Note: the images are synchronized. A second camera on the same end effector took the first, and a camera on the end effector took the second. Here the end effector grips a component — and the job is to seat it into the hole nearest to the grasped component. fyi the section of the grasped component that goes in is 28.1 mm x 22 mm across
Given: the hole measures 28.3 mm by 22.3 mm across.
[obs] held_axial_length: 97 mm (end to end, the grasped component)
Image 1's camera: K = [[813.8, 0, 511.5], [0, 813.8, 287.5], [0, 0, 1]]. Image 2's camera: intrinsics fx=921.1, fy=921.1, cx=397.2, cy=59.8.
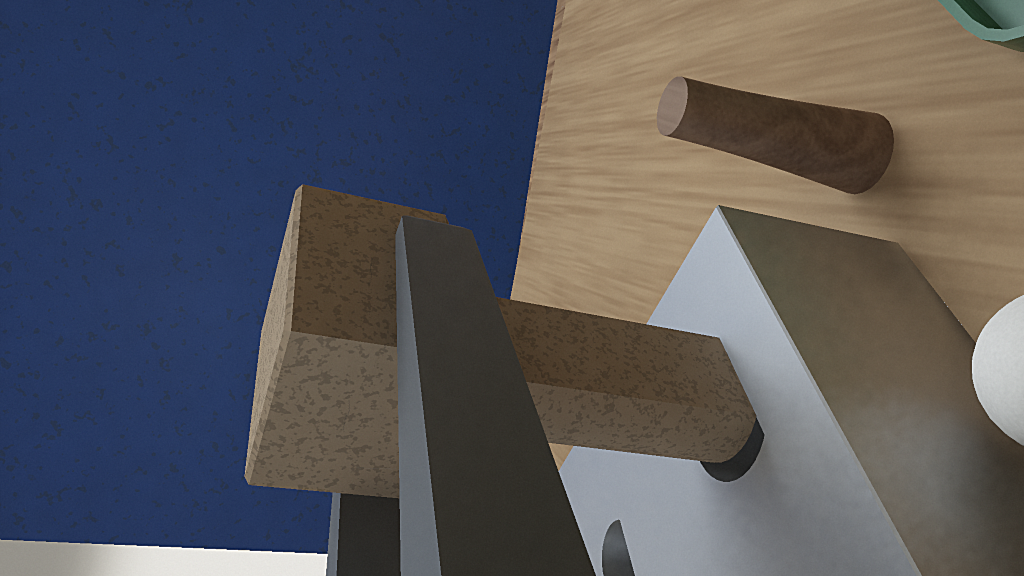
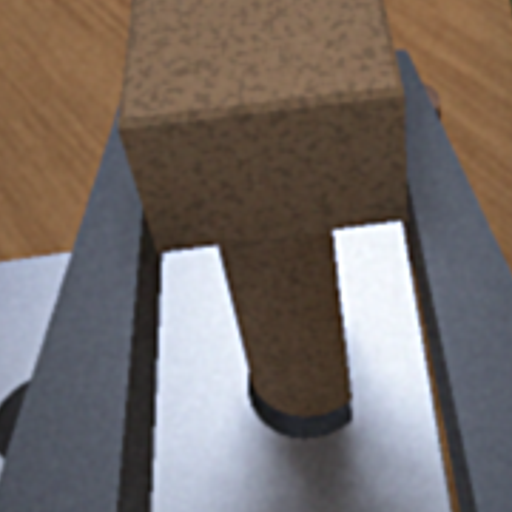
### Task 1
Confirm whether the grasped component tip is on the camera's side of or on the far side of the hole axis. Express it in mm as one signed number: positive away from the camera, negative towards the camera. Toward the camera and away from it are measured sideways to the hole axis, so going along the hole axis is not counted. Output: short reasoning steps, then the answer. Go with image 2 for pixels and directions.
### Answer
Image 2: leading end at [311, 356], hole at [311, 376]
Image 1: leading end at [718, 398], hole at [726, 415]
Let g be the gap along the axis, d the offset away from image 2's camera, and s the offset to the right in image 2
s ≈ 1.0 mm
In image 2 it looks 4.0 mm out along the axis: 0.5 g + 0.87 d = 4.0
In image 1 it looks 2.0 mm out along the axis: 0.83 g + 0.43 d - 0.35 s = 2.0
Solving: g = 0.6 mm, d = 4.2 mm
Final answer: 4.2
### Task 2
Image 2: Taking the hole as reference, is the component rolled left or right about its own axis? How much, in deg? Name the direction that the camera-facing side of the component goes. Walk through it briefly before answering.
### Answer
Across its leading end, its midline runs from [261, 363] to [360, 349]
Matched to the hole, that would run from [261, 362] to [360, 349]
So it's rolled about 1° right
Final answer: 1 deg right
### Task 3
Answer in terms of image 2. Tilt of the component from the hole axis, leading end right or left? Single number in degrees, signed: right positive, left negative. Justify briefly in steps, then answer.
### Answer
Leading end at [311, 356]
50 mm back along its center line: [288, 214]
If it were straight, that would be at [279, 215]
The difference has a component of 9.5 px right
At about 5.43 px/mm, that's 9.5 / 5.43 = 1.7 mm
Its rear end leans asin(1.7 / 50) = 2° that way, so its leading end points left
Final answer: -2
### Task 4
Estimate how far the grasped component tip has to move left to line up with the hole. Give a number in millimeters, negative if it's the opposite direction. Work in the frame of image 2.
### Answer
1.0
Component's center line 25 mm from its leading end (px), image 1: [619, 383]
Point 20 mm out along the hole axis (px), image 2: [299, 326]
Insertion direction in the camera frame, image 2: [0.06, 0.74, 0.67]
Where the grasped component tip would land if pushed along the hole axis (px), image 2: [311, 357]
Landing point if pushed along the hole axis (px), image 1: [720, 398]
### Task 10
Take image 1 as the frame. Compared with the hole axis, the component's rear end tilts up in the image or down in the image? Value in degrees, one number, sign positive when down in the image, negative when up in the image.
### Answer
-1
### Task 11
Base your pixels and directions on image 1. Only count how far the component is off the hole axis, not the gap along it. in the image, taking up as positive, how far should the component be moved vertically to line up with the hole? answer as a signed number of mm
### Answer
-3.5 mm
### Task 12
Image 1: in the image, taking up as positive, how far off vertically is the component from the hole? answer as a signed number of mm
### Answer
+3.5 mm
